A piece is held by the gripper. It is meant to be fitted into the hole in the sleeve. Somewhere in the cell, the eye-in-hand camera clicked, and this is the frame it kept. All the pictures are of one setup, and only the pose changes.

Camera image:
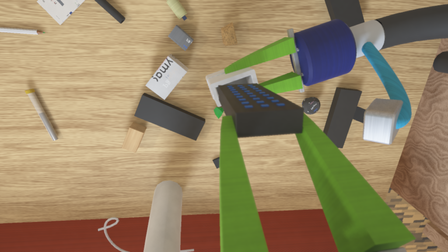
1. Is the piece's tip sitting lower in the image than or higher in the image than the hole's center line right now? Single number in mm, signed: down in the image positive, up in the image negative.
-1.6
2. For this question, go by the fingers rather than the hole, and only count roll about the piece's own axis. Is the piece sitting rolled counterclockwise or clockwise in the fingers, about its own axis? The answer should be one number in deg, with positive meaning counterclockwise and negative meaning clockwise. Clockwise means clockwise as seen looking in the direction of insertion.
0
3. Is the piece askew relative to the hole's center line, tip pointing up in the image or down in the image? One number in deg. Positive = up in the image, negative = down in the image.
-3
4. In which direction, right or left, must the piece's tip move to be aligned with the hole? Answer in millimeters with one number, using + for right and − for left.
2.6
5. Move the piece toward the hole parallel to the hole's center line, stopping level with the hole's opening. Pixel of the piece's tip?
(233, 87)
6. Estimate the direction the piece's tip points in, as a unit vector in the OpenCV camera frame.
[-0.11, -0.30, 0.95]

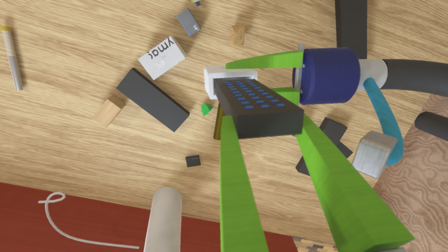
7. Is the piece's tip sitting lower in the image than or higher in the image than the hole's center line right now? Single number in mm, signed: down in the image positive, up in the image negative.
0.0
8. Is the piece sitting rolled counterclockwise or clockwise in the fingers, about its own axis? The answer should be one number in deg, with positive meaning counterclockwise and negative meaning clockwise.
0
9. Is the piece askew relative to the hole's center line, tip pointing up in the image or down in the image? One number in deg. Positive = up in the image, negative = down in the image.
0
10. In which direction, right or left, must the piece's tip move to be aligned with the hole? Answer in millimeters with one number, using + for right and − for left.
0.0
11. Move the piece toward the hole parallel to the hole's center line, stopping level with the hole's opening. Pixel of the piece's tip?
(233, 85)
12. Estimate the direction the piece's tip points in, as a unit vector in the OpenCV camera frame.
[-0.14, -0.35, 0.93]
